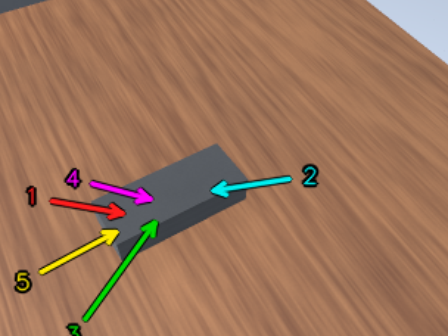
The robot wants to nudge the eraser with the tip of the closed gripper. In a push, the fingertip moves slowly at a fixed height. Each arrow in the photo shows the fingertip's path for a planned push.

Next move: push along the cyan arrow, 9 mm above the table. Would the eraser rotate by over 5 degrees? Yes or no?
No
